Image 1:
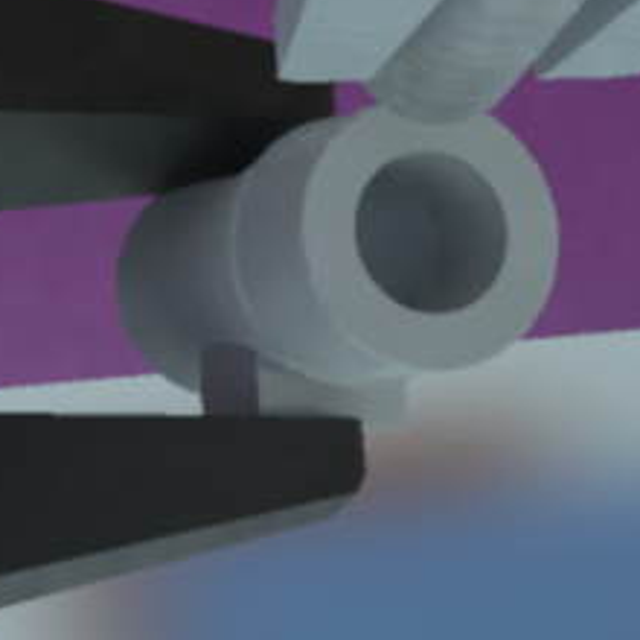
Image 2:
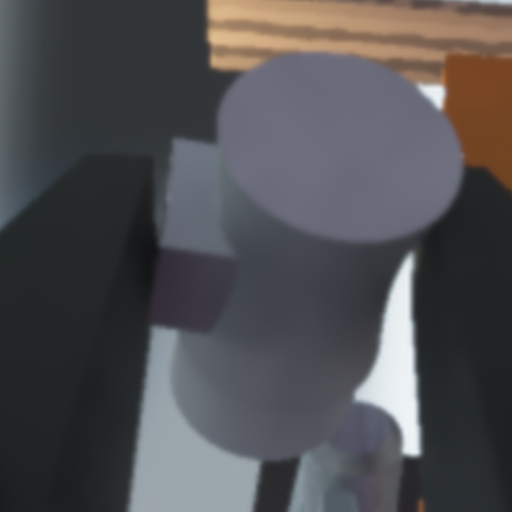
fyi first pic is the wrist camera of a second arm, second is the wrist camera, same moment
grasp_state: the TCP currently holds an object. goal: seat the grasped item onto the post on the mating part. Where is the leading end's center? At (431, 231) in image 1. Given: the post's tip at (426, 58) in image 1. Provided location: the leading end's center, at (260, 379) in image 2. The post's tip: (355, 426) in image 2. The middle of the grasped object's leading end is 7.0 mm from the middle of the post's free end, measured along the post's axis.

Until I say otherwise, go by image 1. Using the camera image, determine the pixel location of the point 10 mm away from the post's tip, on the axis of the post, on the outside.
(392, 106)

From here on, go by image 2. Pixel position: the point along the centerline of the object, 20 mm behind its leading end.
(291, 288)

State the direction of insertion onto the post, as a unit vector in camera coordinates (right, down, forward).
[-0.03, 0.77, 0.64]

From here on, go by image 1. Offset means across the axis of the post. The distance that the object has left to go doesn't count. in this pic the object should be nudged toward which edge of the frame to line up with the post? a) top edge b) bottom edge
a

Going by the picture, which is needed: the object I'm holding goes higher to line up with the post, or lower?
higher

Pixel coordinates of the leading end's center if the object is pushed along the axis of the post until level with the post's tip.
(458, 203)

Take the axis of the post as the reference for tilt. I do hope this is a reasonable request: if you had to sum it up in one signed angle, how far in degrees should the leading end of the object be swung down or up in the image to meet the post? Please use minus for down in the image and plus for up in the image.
+10.3°

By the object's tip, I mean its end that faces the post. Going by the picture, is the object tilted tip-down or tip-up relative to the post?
tip-down

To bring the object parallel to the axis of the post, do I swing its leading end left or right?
left

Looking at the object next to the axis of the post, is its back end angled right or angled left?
left

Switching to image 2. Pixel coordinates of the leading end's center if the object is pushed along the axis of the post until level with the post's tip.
(260, 416)

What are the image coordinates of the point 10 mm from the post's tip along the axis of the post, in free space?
(359, 372)

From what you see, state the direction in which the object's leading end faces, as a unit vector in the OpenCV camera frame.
[-0.21, 0.61, 0.77]

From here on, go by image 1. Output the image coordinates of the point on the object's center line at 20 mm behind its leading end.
(324, 259)
